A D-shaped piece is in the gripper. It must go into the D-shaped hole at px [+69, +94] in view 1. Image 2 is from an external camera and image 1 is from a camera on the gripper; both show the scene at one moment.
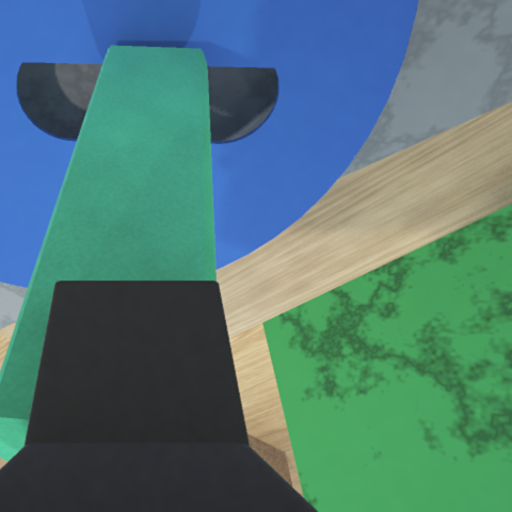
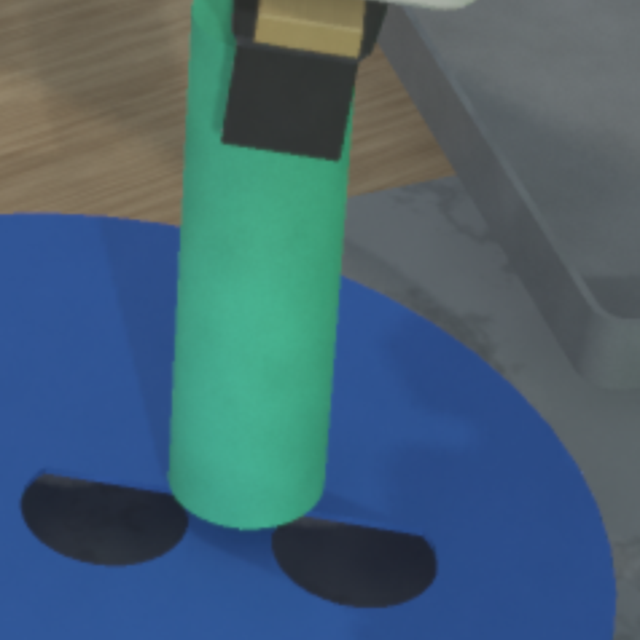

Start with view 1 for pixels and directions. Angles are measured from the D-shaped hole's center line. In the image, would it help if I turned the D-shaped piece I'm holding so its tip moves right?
No
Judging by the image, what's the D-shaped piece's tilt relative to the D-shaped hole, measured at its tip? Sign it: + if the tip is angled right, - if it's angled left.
5.1°
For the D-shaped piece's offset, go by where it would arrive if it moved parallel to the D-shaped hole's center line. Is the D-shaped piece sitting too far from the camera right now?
No
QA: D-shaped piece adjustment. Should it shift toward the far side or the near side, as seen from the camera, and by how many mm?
Far side, 12.7 mm
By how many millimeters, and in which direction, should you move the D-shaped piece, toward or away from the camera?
12.7 mm away from the camera
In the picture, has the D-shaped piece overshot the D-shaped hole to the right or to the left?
It has overshot to the right.
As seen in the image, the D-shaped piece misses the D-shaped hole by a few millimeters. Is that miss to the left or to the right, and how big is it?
To the right, 27.5 mm
